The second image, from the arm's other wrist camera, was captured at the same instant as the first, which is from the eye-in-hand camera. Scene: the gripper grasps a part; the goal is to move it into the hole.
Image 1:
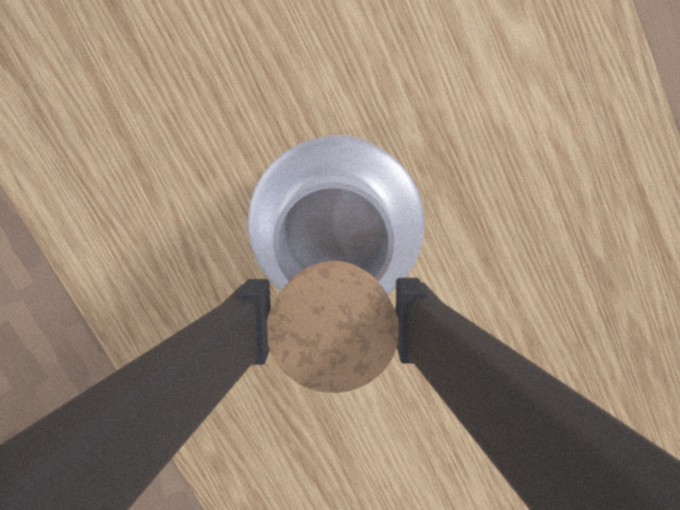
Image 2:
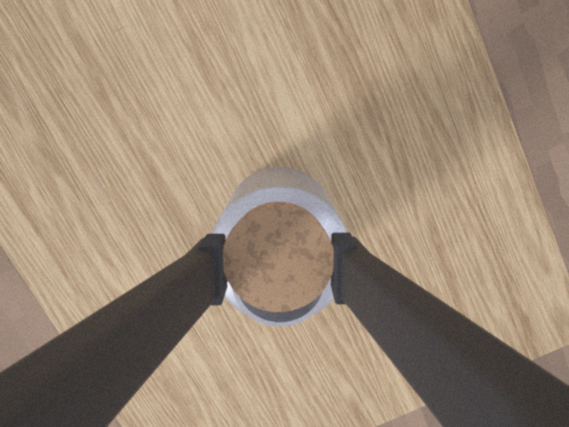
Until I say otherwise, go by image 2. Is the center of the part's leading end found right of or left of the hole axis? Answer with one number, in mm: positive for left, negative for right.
0.3
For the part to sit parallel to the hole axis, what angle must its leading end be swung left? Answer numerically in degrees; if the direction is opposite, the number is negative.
1
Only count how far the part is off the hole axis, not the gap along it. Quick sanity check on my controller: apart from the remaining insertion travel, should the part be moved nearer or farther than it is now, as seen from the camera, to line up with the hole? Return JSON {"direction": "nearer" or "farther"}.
{"direction": "farther"}
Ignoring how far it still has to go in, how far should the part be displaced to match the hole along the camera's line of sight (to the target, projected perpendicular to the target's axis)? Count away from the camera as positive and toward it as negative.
+18.4 mm
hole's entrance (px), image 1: (333, 243)
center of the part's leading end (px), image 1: (334, 306)
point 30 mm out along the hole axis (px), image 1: (330, 267)
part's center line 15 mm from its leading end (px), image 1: (333, 323)
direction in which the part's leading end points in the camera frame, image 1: [0.00, -0.23, 0.97]
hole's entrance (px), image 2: (280, 281)
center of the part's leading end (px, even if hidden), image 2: (279, 240)
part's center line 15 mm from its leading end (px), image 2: (278, 253)
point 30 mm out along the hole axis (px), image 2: (280, 316)
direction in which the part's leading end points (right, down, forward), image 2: [0.00, -0.23, 0.97]
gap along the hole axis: 6.0 mm
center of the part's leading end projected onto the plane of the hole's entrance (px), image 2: (279, 235)
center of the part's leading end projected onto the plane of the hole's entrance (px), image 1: (334, 300)
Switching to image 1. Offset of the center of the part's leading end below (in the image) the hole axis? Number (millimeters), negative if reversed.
18.4
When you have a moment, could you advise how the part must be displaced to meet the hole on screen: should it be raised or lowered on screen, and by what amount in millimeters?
Raised, 18.4 mm
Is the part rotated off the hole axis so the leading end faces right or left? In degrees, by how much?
left, 1°
